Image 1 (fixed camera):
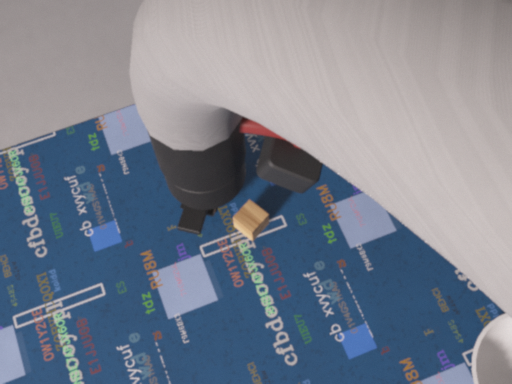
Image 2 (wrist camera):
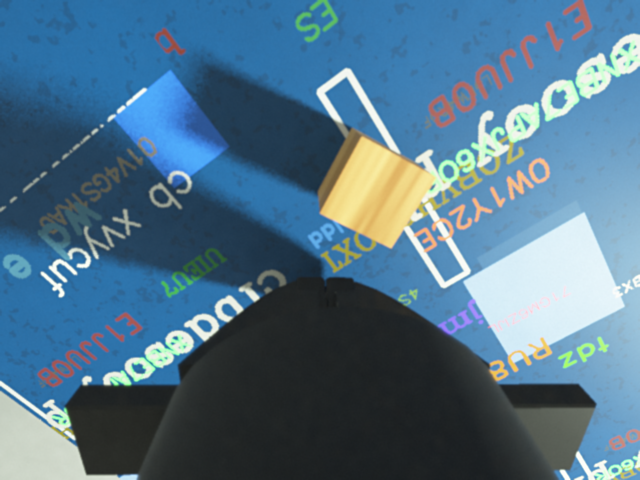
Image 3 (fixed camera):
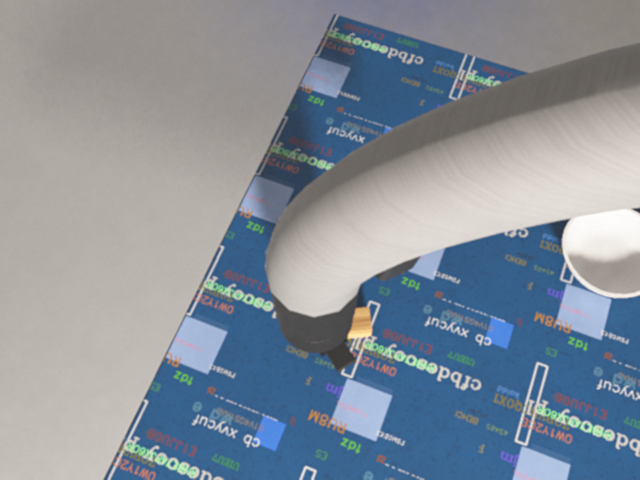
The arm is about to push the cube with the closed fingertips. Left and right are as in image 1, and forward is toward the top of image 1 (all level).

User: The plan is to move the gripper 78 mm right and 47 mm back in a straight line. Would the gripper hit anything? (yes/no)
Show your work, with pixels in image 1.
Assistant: Path of the gripper's tip: [211, 201] to [306, 253]
Height above the table: 5 mm to 5 mm
After 16 mm, a finger hits the cube at [233, 217].
Answer: yes
